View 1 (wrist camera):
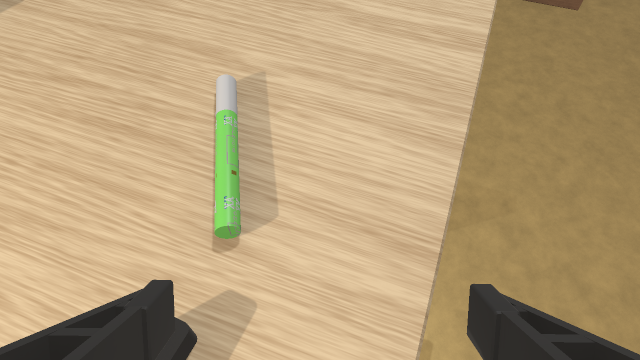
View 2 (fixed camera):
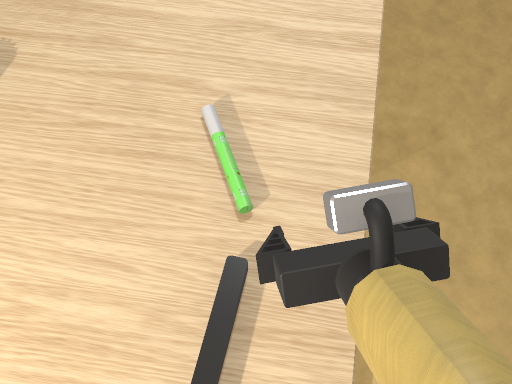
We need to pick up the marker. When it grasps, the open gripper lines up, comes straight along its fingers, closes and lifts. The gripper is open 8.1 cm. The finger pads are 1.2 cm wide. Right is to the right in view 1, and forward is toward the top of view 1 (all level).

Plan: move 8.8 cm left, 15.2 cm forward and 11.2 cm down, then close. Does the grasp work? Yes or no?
Yes
